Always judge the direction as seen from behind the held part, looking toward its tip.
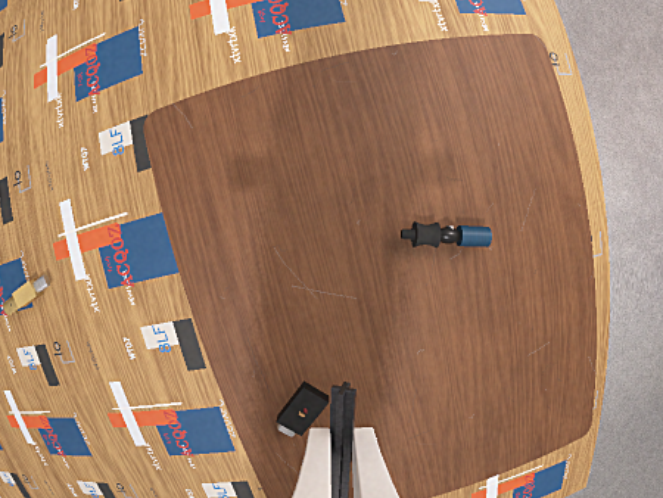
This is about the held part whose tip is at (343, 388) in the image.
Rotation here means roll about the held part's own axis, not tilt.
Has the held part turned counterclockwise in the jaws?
yes
